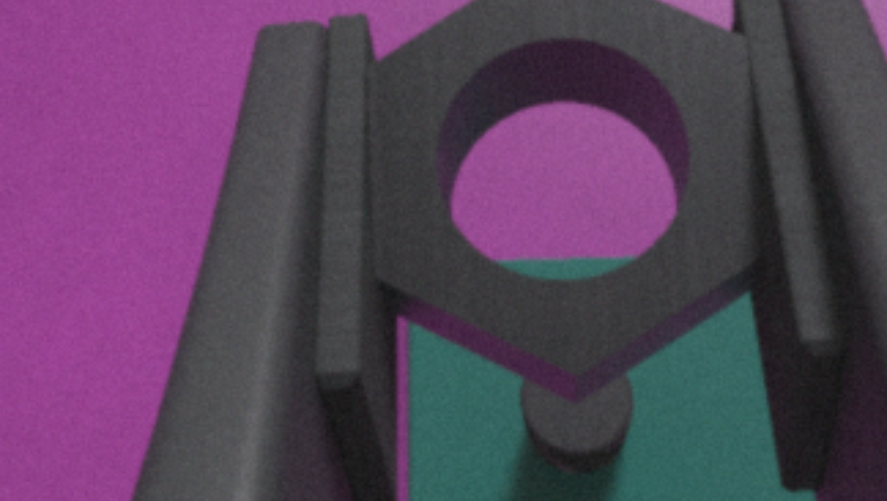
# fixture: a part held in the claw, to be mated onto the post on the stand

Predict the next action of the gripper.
It's lined up and straight, so push it straight on.
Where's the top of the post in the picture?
[576, 397]
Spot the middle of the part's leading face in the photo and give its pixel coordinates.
[563, 209]
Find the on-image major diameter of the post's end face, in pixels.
112 px
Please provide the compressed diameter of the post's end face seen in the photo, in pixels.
110 px
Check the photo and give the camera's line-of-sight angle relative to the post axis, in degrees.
8°
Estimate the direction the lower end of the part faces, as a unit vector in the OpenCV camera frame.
[0.12, 0.24, 0.96]
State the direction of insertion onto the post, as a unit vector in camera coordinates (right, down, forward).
[0.13, 0.24, 0.96]
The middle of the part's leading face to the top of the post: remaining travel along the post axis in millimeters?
Hard to tell from nearly end-on: about 69 to 87 mm. A side view would settle it.
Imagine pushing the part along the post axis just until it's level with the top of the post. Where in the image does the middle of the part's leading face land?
[575, 399]
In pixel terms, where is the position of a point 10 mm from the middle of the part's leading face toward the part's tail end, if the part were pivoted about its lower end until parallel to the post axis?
[559, 157]
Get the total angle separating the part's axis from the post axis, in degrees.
1°
